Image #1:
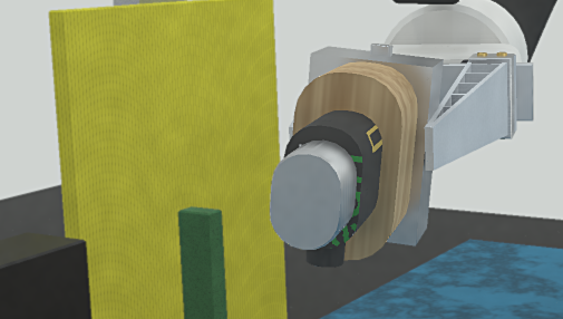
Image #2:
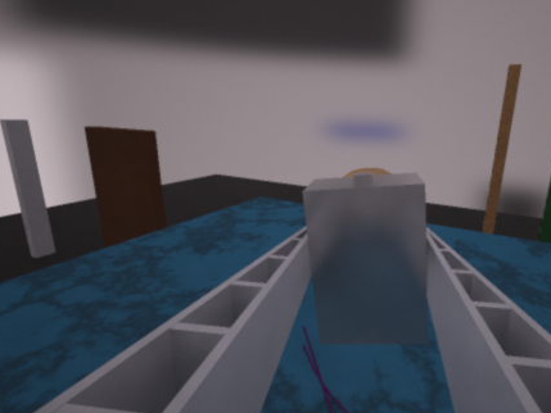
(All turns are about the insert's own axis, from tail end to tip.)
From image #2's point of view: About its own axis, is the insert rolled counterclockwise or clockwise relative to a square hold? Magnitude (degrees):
Counterclockwise, 7 degrees
